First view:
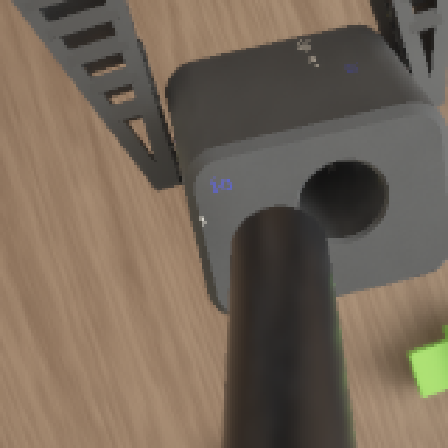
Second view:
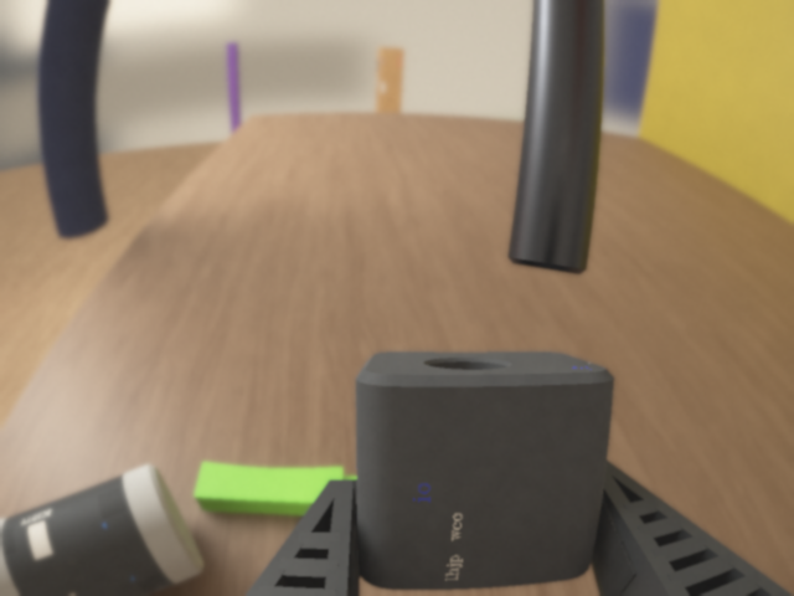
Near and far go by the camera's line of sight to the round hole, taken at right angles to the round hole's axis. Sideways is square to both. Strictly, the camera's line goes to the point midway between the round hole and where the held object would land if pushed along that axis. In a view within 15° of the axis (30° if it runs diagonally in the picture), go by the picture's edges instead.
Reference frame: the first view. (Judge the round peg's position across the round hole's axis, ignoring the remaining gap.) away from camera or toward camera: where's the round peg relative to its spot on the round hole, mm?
toward camera, 8 mm
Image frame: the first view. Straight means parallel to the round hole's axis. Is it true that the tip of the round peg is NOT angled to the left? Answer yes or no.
yes
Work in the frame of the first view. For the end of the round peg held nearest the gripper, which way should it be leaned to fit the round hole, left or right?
right
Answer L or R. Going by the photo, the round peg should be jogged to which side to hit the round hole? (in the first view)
R
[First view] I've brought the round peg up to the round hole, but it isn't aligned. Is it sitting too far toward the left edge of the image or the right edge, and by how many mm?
The left edge, 12 mm
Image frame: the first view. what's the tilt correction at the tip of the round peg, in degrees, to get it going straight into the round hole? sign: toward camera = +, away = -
+8°
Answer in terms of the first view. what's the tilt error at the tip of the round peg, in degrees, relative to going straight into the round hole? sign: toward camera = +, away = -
-8°
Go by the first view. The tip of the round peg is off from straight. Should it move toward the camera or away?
toward
